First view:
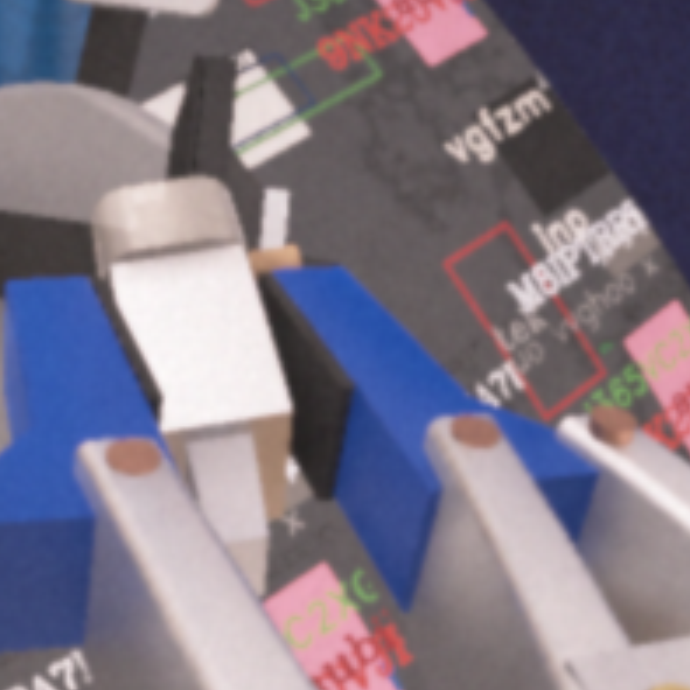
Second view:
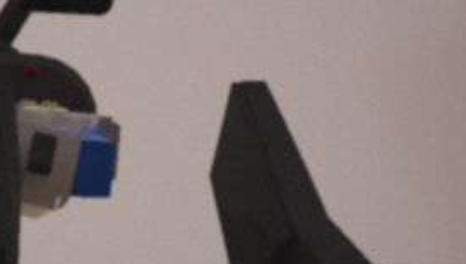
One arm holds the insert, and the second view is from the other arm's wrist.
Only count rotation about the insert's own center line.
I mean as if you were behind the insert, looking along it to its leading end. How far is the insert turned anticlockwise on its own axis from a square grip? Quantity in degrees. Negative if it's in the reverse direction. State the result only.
12
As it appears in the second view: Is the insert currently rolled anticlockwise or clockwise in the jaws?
Clockwise
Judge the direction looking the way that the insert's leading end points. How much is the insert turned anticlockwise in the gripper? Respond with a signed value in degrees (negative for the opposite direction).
12
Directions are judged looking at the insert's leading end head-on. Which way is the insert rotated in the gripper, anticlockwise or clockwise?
Clockwise
